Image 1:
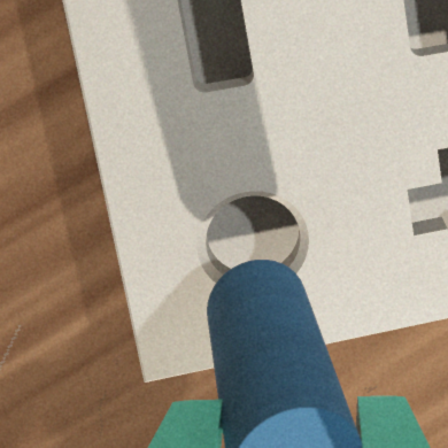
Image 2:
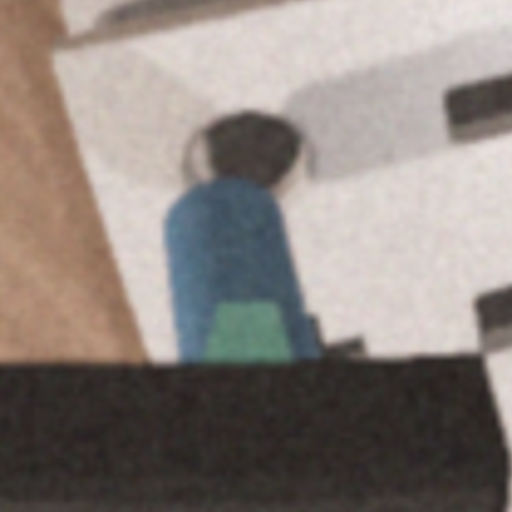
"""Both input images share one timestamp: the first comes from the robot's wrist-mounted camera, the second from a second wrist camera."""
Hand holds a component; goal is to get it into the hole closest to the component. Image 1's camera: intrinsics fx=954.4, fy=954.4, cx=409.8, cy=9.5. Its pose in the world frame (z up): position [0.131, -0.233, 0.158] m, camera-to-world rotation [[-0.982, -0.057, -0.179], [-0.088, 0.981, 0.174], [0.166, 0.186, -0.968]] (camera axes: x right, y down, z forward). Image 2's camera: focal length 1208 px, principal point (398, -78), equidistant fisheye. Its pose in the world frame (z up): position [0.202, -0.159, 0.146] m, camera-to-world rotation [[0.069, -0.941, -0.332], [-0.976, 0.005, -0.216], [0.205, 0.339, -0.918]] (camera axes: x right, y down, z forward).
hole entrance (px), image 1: (253, 243)
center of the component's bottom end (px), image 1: (257, 306)
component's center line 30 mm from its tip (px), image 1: (288, 431)
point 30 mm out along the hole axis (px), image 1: (255, 349)
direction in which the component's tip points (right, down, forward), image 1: [-0.27, -0.16, 0.95]
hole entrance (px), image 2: (249, 166)
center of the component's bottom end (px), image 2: (223, 227)
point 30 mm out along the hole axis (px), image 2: (280, 323)
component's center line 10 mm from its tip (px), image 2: (234, 287)
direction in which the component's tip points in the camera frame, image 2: [-0.23, -0.43, 0.87]
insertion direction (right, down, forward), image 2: [-0.21, -0.34, 0.92]
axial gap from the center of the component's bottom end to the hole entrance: 12 mm
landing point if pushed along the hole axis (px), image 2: (215, 172)
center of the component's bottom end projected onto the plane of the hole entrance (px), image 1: (256, 268)
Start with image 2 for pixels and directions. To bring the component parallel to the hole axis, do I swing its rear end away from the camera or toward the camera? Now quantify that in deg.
toward, 5.9°
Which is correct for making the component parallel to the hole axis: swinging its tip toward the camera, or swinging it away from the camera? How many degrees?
away, 5.9°
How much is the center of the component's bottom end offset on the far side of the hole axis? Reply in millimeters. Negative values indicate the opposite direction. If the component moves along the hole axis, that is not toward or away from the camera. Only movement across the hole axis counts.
0
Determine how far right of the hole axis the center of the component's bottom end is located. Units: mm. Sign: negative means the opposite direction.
-4
